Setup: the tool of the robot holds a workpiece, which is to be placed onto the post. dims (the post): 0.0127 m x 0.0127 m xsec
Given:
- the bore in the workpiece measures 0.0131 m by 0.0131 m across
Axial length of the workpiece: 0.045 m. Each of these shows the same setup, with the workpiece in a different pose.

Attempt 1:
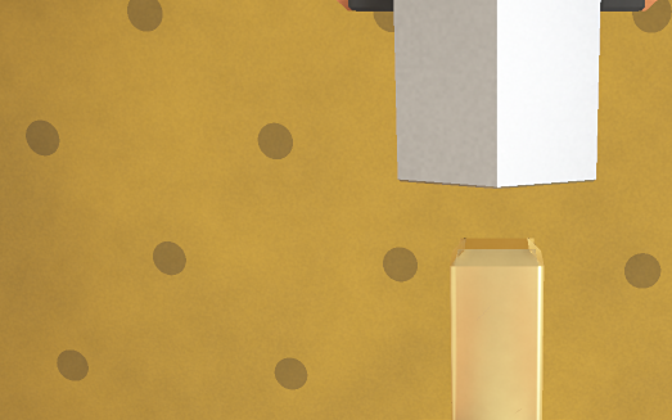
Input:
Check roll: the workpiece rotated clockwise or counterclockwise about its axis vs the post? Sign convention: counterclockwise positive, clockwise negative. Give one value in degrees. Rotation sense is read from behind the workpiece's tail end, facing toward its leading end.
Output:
0
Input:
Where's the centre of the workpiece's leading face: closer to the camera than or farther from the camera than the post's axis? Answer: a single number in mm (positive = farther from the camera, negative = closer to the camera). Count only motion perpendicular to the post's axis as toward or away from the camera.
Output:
0.0
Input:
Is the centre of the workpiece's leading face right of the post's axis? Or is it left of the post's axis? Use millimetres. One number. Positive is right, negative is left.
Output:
0.0
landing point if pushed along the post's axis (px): (496, 243)
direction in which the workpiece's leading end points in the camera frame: [0.00, 0.96, 0.29]

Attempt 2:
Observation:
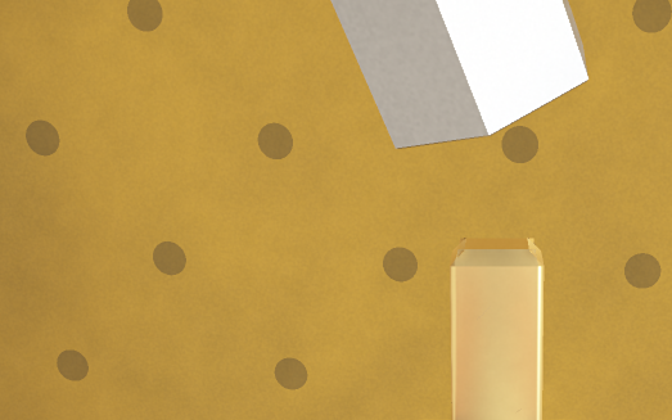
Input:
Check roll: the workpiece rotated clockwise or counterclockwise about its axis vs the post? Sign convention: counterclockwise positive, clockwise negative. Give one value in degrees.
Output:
-4
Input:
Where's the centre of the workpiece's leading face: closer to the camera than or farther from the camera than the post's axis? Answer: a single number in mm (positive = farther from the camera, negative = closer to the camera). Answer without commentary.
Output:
-3.9
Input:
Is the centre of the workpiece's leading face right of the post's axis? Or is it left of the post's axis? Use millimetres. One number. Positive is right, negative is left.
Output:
-0.6
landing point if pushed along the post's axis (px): (492, 248)
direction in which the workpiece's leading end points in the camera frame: [0.35, 0.80, 0.49]

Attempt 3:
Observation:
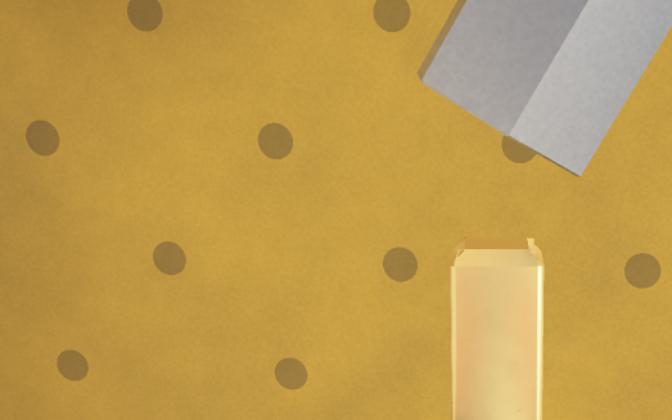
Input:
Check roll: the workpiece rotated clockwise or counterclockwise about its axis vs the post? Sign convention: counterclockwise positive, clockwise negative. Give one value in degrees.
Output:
+6
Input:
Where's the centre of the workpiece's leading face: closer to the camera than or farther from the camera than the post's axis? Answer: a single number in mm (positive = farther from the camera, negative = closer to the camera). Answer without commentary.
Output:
+12.1
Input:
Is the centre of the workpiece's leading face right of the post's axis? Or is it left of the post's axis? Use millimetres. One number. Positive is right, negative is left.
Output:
-0.2
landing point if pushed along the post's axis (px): (495, 229)
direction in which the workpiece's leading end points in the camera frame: [-0.51, 0.83, 0.22]

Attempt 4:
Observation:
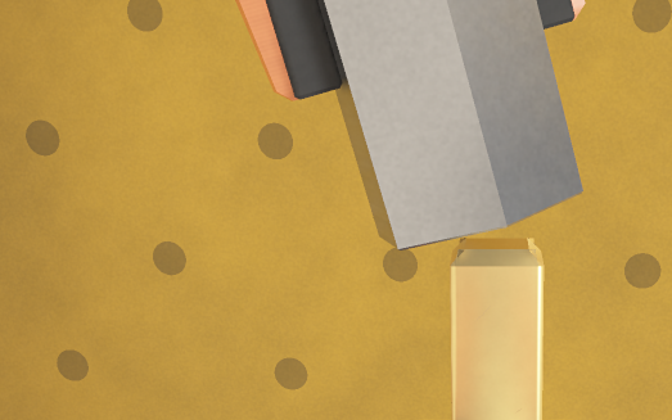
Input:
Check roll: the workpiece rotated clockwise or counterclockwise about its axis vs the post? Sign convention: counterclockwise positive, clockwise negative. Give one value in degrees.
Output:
+15
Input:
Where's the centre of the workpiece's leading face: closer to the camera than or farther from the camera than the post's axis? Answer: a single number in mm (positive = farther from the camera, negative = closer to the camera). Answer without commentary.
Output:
-2.0
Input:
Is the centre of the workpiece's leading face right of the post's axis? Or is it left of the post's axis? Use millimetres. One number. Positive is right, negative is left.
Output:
-2.4
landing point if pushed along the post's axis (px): (479, 246)
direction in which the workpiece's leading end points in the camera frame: [0.26, 0.92, 0.30]

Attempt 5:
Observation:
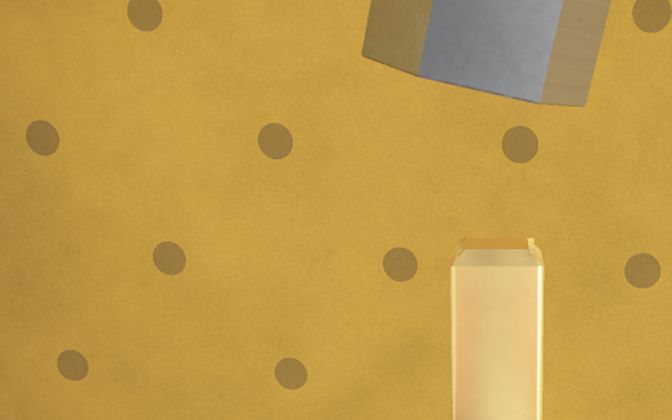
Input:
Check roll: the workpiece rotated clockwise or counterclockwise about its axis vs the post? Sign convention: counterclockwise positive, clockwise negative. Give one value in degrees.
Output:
-27
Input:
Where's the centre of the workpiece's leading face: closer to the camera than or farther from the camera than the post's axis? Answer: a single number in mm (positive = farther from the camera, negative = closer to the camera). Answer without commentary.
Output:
-4.3
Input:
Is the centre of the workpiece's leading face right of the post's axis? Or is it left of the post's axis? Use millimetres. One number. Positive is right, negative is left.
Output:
-3.0
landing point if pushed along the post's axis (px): (475, 249)
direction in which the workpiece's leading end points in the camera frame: [-0.22, 0.93, 0.30]

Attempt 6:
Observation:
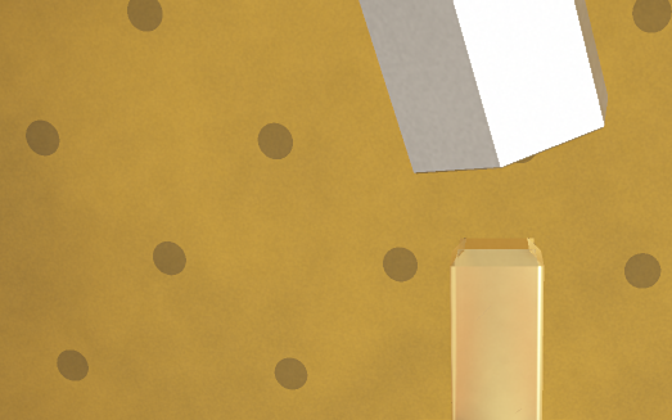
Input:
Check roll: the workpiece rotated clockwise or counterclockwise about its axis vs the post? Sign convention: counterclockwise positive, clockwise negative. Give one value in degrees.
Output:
-8
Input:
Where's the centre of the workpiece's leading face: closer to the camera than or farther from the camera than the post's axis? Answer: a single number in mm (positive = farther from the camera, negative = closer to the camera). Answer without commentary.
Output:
+0.7
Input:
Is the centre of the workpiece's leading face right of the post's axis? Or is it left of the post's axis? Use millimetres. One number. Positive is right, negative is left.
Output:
+2.3
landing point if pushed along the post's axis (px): (513, 242)
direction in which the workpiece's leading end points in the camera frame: [0.27, 0.87, 0.42]

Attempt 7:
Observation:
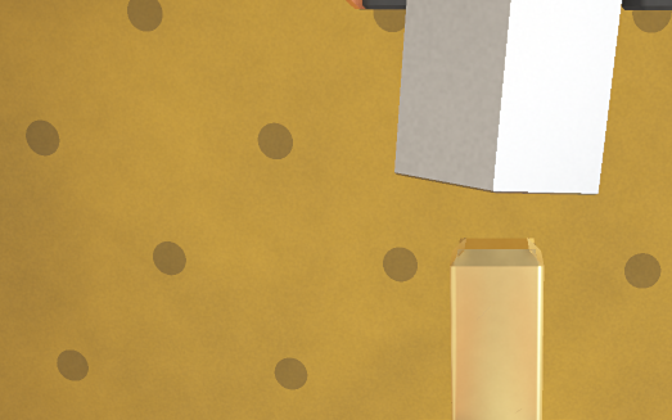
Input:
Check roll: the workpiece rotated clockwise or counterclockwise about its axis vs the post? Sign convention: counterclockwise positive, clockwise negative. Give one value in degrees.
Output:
-3
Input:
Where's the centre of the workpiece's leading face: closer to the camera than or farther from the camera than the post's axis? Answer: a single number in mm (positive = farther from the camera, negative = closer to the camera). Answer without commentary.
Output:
-5.0
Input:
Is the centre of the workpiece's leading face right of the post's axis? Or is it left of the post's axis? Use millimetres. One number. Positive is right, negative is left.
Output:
+0.2
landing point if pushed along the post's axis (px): (498, 250)
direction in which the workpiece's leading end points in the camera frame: [-0.10, 0.95, 0.30]

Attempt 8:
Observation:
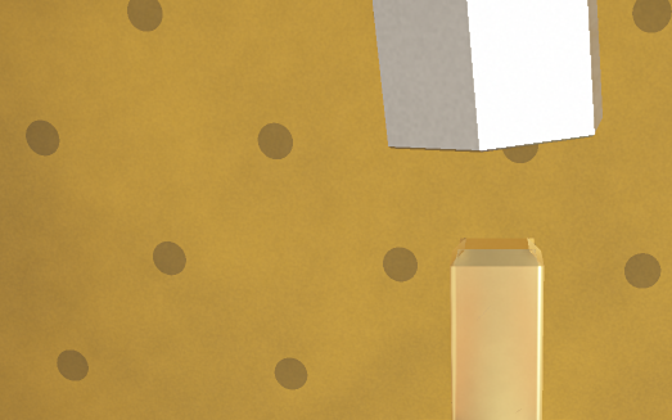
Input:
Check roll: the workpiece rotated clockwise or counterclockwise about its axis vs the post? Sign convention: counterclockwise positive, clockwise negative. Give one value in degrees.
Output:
-9
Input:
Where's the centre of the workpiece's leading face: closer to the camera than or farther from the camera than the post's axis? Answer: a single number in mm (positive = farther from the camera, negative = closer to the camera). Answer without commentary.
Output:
-6.9
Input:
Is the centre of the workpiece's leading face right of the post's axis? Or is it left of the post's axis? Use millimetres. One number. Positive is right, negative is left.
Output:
+0.3
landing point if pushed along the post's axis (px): (498, 252)
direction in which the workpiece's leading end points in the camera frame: [0.08, 0.94, 0.34]
